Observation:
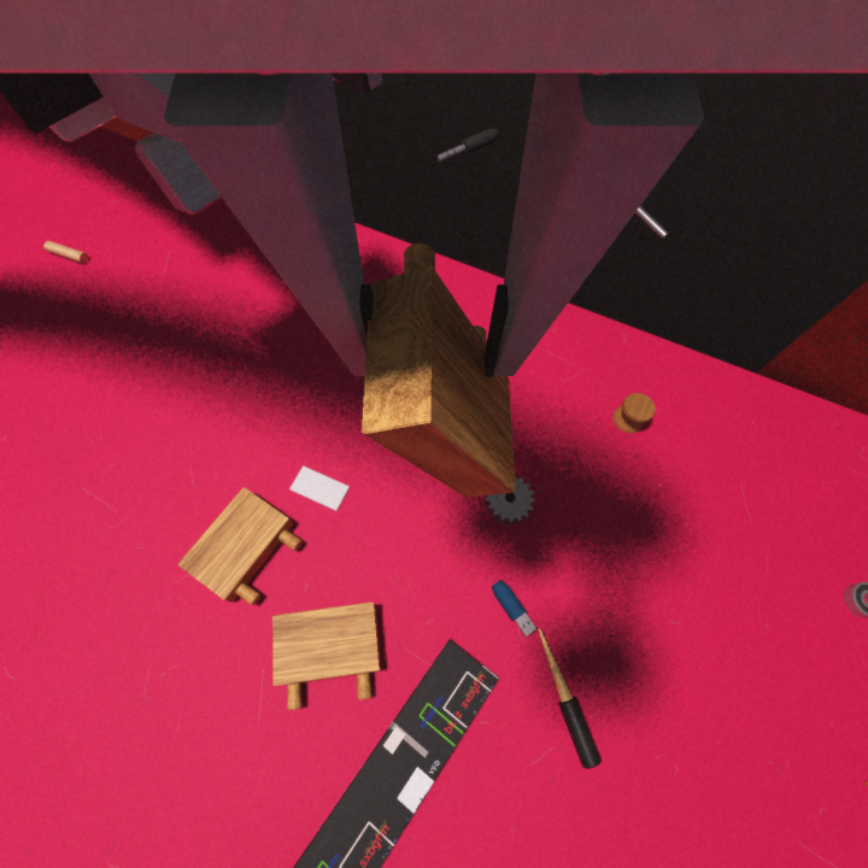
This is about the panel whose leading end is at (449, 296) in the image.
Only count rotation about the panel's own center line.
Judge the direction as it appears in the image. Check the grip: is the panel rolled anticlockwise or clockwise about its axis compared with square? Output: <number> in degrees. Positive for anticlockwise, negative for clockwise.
24
